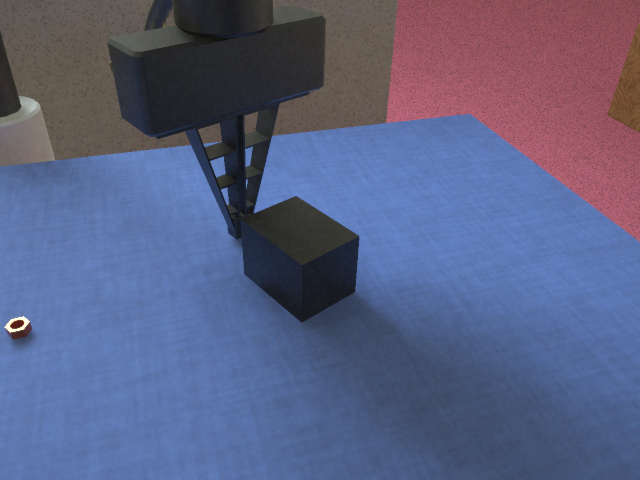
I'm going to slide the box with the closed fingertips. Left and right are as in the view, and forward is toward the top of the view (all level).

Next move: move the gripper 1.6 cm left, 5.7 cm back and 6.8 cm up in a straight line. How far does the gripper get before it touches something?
All the way
